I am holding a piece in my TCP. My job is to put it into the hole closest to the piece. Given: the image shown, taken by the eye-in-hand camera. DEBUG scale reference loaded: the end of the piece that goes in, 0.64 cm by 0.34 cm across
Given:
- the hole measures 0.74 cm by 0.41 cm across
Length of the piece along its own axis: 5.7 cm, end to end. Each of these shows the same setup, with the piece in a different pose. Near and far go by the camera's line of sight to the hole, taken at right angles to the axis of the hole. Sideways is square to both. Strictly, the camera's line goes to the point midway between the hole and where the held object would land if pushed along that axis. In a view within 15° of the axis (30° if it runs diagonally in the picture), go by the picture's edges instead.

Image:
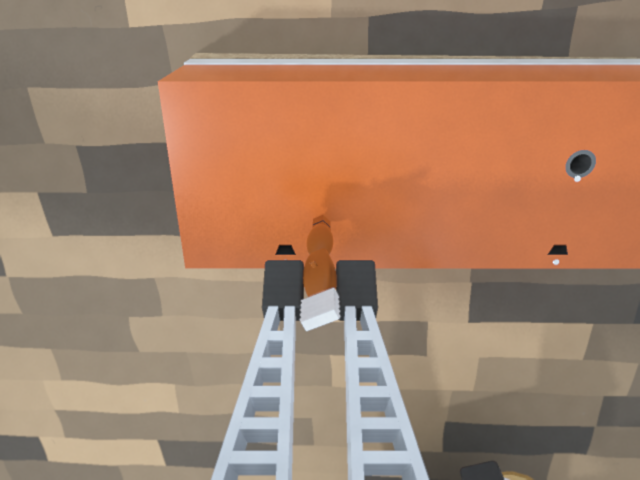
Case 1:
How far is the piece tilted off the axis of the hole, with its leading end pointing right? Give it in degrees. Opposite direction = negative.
0
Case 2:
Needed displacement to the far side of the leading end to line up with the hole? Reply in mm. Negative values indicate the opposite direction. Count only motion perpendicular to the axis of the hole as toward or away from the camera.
+12.5
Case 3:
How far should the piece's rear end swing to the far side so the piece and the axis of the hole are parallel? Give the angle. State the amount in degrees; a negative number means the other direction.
0
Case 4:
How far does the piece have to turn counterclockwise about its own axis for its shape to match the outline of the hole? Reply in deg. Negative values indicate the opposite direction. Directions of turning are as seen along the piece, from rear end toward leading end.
-25
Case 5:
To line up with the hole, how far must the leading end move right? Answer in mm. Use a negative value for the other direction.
-11.4
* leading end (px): x=319, y=220
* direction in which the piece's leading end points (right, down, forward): [0.00, -0.46, 0.89]

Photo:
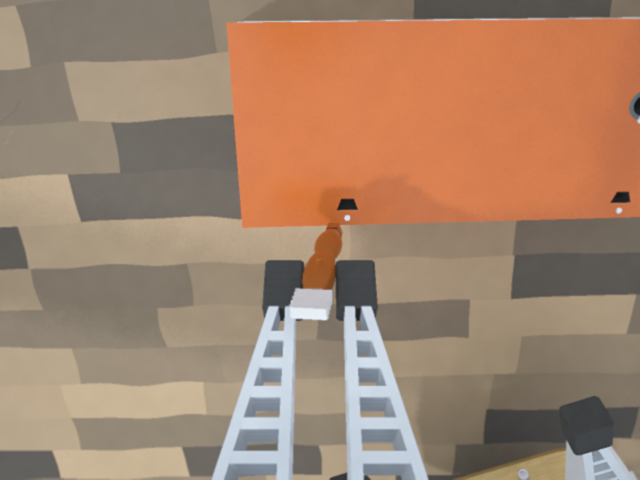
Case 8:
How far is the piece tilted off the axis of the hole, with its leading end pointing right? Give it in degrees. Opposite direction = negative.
+10
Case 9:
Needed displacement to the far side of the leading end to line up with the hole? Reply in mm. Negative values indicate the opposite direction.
-6.0
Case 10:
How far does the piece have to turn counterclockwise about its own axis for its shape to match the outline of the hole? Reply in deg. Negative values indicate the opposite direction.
-1
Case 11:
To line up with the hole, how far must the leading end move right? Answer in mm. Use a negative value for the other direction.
+6.5
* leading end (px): x=333, y=227
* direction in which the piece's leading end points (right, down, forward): [0.13, -0.39, 0.91]

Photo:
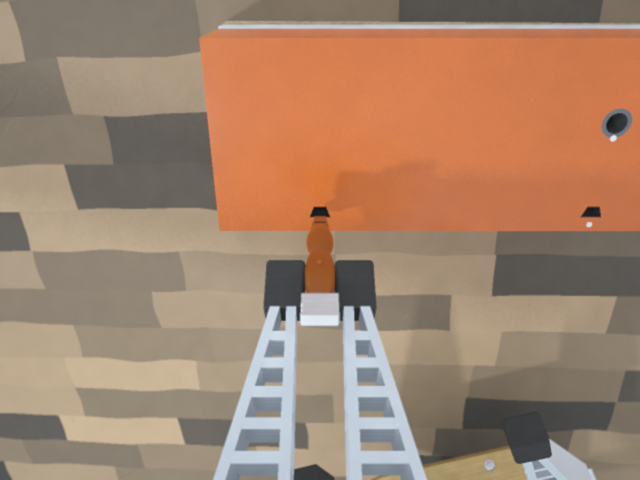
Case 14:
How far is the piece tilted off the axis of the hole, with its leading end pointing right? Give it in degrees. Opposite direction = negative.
0
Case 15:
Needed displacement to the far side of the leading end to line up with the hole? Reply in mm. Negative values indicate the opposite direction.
0.0
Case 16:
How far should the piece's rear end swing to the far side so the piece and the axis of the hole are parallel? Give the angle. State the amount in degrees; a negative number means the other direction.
0
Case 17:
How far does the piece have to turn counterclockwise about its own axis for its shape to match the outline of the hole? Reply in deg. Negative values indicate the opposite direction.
0
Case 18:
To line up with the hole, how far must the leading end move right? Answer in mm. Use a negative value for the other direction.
0.0
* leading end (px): x=319, y=220
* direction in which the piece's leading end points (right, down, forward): [0.00, -0.46, 0.89]

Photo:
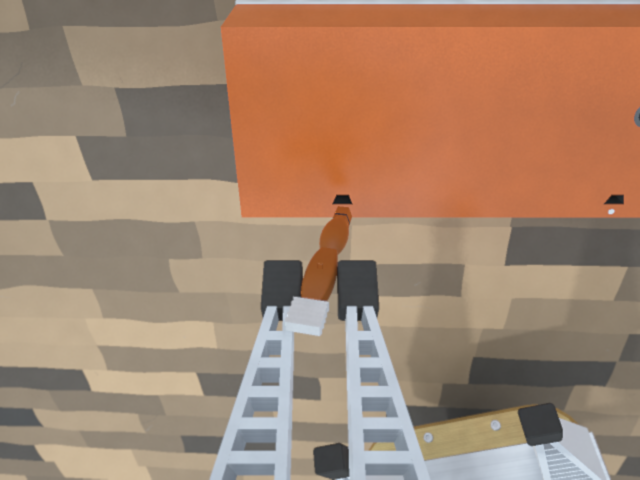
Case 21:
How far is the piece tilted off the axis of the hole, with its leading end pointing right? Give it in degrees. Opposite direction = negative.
+12
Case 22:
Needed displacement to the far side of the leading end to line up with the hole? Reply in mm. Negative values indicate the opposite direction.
+1.3
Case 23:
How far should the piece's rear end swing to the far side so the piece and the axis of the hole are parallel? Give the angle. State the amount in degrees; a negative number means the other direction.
+2
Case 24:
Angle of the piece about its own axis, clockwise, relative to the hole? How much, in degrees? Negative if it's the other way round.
0
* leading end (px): x=343, y=210
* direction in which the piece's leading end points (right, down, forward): [0.22, -0.56, 0.80]

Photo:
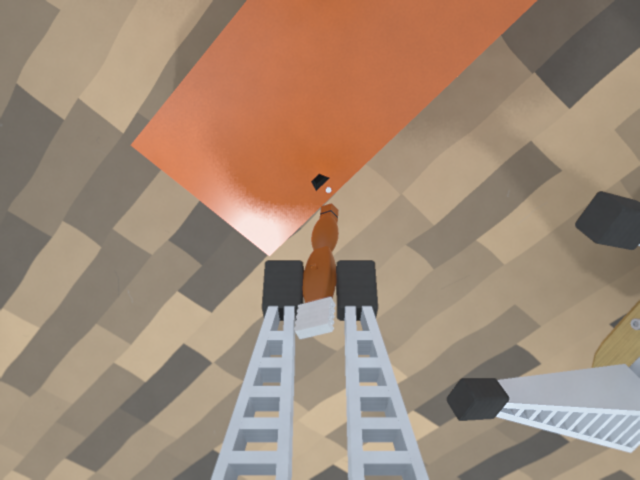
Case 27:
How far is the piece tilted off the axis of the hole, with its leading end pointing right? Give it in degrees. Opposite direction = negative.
+5
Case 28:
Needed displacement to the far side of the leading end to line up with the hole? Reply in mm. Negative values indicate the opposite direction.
-3.0
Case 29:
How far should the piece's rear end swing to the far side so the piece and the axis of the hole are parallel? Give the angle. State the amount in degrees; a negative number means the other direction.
-8
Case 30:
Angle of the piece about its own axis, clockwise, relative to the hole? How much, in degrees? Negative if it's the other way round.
+24
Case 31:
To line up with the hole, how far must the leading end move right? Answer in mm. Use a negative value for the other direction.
-3.1
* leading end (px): x=328, y=208
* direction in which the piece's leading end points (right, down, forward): [0.08, -0.59, 0.80]

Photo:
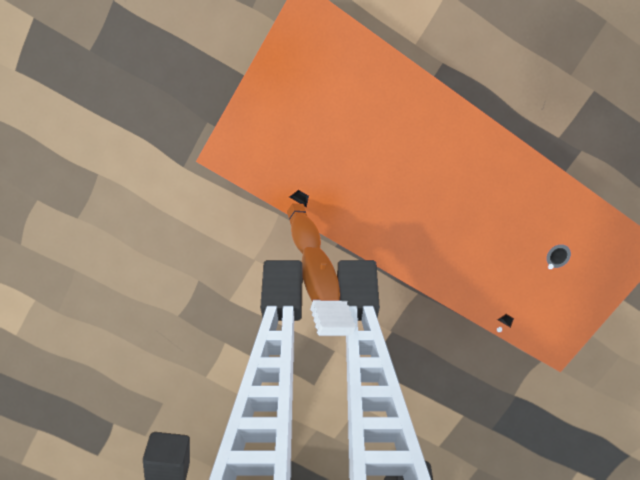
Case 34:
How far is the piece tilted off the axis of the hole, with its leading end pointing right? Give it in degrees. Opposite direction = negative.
-4
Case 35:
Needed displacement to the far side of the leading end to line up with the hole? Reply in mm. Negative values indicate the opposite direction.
-1.3
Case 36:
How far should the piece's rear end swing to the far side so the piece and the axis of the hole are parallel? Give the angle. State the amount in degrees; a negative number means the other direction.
-18
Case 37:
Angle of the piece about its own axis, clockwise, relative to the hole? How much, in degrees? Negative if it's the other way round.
-22
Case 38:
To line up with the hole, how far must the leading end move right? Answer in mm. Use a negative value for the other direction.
+2.0
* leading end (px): x=296, y=207
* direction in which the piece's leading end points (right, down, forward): [-0.22, -0.59, 0.78]

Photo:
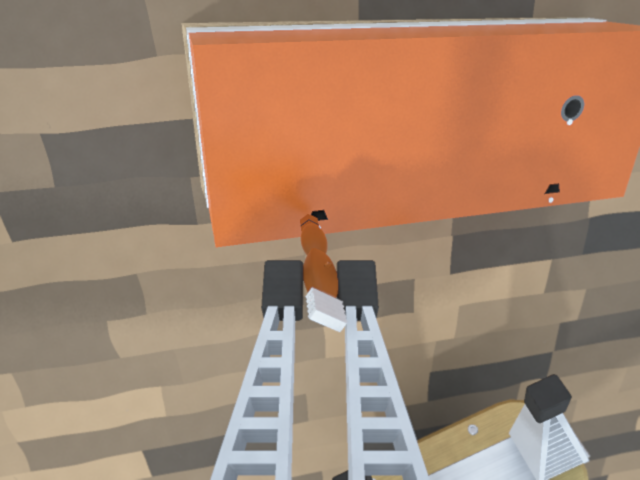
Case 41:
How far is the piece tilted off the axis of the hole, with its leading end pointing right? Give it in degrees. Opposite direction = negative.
+8
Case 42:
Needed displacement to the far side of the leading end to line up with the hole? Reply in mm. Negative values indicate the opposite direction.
+2.9
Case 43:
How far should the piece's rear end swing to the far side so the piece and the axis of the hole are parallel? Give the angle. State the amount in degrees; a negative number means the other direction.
+5
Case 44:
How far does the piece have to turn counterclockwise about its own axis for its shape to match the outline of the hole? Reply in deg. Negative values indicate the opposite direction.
+32
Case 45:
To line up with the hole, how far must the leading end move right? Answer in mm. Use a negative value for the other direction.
+3.2
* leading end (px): x=310, y=219
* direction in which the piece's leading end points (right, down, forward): [-0.10, -0.47, 0.88]

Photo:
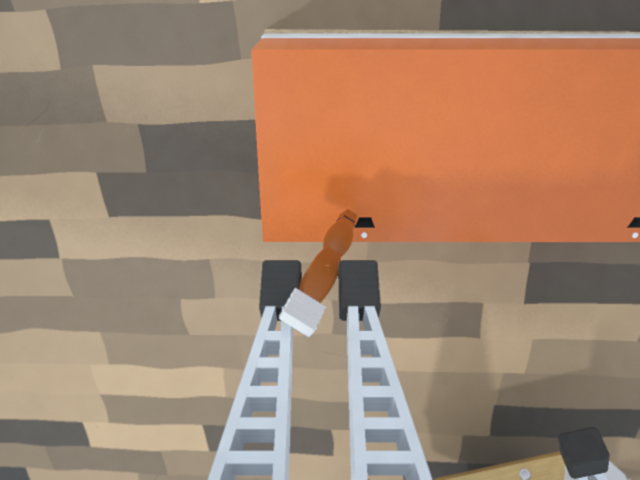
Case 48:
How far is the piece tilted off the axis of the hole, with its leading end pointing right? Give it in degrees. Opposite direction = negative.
+17
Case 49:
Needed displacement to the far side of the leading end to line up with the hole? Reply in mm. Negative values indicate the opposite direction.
+6.5
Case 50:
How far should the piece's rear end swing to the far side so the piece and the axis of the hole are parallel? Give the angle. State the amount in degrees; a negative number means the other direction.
-2
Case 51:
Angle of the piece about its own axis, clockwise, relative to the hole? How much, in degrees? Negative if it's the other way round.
+29
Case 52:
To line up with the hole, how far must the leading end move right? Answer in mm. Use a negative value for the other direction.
+4.6
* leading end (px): x=350, y=215
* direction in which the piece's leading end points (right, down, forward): [0.28, -0.52, 0.81]
